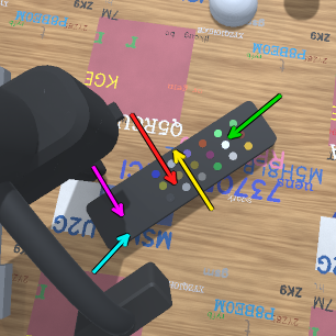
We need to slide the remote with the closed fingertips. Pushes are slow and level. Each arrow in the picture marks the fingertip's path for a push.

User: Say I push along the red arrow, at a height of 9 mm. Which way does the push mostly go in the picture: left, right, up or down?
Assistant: down

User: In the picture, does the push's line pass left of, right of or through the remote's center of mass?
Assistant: Left of it

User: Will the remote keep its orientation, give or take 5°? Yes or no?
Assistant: No
